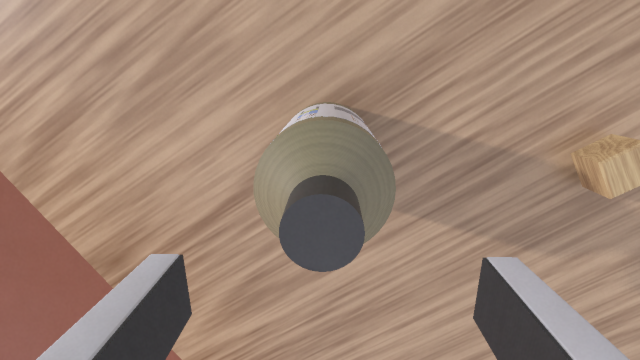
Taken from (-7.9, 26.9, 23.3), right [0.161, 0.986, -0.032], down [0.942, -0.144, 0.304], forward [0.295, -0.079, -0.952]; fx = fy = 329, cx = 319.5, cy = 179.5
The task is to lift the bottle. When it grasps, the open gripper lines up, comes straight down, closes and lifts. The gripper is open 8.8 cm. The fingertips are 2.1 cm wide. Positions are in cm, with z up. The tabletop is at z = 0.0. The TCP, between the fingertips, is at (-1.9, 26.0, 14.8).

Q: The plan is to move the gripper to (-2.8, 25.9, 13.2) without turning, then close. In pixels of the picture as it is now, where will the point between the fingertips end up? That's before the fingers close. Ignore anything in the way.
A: (323, 234)

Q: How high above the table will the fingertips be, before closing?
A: 13.2 cm

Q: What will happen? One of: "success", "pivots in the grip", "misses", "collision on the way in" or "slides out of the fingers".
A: success
